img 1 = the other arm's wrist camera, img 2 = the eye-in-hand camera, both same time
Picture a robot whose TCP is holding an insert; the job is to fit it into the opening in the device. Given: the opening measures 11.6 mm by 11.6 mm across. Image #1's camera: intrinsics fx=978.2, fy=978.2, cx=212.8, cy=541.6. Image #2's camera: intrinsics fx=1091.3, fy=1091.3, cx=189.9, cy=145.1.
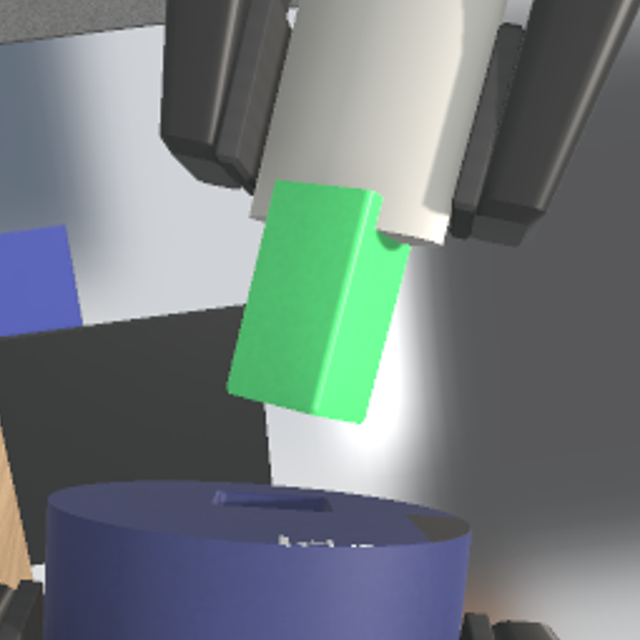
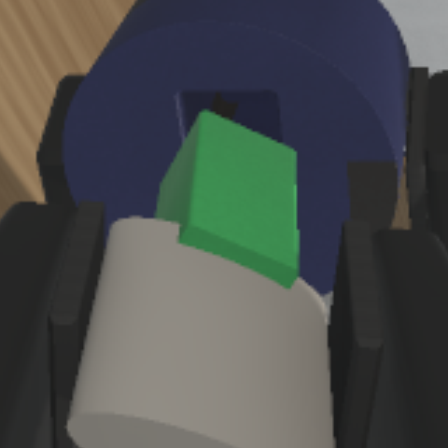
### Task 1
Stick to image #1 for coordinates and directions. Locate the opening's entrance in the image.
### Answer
(272, 500)
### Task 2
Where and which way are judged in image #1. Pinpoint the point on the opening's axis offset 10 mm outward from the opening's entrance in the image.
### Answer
(279, 404)
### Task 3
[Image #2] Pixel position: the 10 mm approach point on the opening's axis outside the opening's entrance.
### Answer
(212, 182)
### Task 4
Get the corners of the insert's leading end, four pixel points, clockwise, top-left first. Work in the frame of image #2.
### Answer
(204, 109), (294, 149), (248, 221), (162, 184)
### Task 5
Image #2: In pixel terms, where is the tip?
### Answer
(227, 167)
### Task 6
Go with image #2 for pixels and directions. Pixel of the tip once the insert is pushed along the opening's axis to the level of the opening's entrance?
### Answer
(244, 122)
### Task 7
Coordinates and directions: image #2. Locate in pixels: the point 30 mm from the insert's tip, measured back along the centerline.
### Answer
(213, 354)
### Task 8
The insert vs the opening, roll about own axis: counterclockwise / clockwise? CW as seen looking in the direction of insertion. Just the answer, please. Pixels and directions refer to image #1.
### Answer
Clockwise
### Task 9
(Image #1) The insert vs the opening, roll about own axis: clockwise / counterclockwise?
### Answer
Clockwise
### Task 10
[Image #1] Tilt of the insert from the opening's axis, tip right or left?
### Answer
Left
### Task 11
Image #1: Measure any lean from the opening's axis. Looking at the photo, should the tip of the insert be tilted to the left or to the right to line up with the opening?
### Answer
To the right.
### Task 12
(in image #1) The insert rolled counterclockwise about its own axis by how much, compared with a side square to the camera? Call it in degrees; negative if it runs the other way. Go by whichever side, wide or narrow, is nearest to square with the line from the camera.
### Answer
-31
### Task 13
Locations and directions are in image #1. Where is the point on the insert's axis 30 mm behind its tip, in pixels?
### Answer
(369, 112)
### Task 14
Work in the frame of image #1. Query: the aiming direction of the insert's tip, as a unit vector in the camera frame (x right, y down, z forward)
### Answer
[-0.23, 0.96, 0.18]
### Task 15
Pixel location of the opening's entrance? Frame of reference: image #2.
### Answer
(231, 135)
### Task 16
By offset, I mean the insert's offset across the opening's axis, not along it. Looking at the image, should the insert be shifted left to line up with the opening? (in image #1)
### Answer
Yes
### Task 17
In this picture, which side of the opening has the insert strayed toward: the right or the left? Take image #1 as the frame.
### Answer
It has strayed toward the right.
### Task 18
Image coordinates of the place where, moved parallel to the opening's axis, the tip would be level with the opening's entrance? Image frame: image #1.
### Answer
(288, 499)
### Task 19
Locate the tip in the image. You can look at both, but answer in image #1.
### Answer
(295, 409)
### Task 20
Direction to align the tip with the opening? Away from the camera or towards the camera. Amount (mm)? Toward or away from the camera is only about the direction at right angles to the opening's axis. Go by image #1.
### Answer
Towards, 2 mm
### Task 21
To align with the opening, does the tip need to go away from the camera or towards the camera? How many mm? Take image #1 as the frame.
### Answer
Towards, 2 mm
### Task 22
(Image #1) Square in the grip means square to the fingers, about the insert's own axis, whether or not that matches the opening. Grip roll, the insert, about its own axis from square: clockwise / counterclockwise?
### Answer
Clockwise
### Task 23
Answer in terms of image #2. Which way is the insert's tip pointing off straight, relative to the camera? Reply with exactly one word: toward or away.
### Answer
away
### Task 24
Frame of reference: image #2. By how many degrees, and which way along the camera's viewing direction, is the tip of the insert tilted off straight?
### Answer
4° away from the camera
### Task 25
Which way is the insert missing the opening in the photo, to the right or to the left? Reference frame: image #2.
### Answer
It's missing it to the right.
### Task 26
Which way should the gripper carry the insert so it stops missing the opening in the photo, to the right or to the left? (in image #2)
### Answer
It should carry it to the left.
